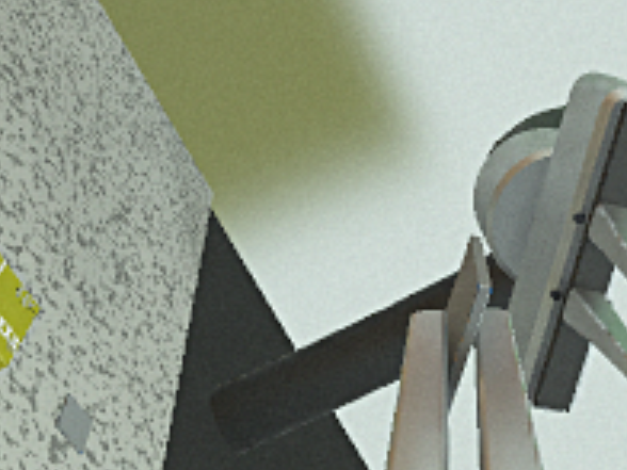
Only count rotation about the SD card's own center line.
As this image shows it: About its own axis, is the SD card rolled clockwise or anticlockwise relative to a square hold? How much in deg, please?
clockwise, 19 degrees

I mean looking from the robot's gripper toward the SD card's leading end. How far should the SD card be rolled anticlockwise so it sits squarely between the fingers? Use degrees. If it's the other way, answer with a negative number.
19

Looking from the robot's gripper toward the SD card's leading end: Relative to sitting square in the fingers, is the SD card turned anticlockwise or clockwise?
clockwise

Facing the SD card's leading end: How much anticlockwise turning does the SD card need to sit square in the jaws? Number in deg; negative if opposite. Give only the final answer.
-19
